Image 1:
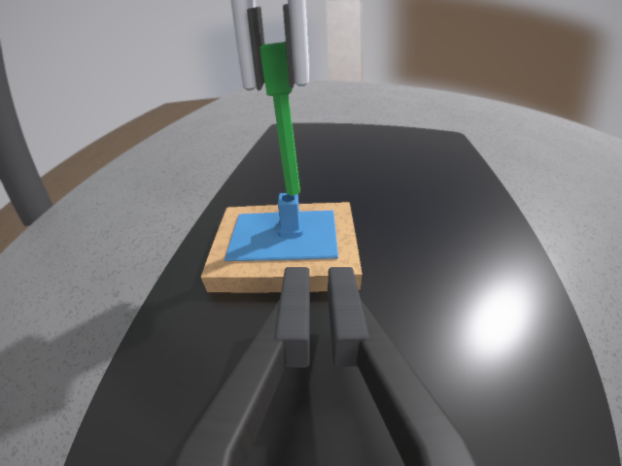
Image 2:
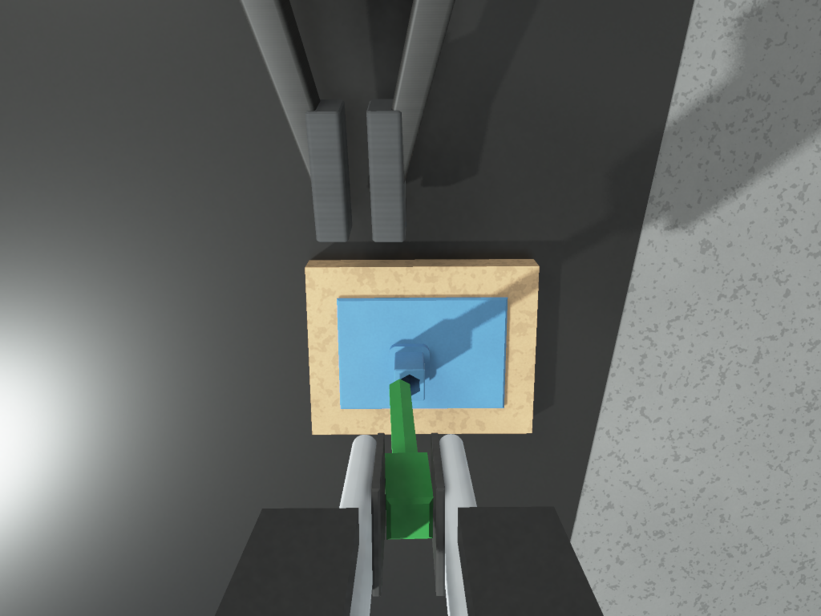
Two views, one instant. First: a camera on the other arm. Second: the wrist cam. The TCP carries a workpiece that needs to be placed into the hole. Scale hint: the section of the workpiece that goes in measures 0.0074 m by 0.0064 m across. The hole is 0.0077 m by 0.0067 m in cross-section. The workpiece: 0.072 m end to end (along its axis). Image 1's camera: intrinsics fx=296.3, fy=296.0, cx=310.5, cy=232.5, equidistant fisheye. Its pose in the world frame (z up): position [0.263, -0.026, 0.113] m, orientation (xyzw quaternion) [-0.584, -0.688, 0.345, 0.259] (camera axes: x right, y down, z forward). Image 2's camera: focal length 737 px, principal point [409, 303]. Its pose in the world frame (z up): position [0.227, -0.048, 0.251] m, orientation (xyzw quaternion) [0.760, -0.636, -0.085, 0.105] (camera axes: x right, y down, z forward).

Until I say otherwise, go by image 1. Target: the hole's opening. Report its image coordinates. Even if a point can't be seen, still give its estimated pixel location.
[287, 198]

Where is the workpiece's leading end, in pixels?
[293, 192]

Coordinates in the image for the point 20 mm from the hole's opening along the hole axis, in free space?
[284, 162]

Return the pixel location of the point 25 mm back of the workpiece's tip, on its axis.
[287, 145]

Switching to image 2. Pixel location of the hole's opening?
[409, 385]

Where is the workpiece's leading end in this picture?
[399, 389]

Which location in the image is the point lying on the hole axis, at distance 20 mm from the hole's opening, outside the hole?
[409, 411]

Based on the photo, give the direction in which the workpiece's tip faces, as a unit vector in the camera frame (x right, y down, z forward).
[-0.04, -0.29, 0.96]

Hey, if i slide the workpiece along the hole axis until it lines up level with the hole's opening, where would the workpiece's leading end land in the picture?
[399, 385]

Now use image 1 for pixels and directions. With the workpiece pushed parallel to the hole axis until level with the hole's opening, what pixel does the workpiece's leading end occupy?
[294, 197]

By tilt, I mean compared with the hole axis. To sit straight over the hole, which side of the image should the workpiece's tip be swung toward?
Left

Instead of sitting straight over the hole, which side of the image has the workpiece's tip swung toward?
Right

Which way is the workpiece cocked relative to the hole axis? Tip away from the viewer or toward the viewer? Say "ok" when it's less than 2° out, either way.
ok

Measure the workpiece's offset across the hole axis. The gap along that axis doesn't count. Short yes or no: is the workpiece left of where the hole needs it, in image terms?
No
